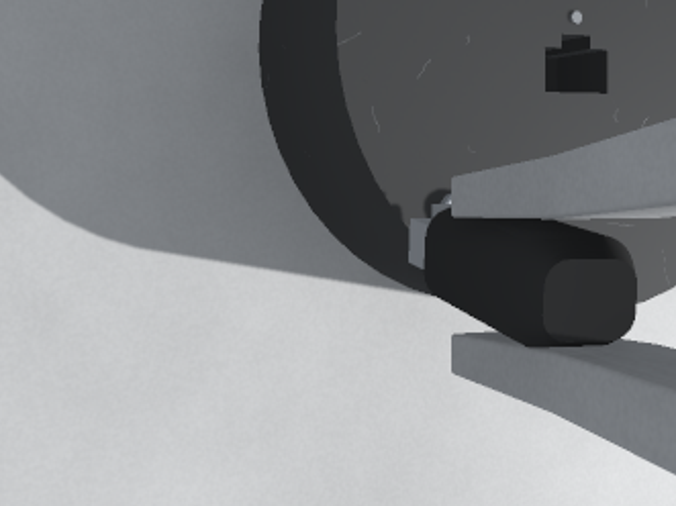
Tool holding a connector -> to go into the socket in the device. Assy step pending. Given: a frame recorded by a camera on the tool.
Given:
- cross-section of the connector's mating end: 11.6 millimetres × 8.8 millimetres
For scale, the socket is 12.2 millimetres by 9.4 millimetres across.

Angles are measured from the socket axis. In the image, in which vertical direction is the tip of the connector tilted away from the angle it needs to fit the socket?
Up

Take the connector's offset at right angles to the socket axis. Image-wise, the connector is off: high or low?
Low

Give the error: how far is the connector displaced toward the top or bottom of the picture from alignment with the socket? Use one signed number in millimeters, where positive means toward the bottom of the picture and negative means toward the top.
+25 mm

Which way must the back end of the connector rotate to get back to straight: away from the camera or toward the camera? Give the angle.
Away from the camera, 11°

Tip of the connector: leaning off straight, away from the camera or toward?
Away

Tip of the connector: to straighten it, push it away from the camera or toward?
Toward

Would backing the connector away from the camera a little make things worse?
No
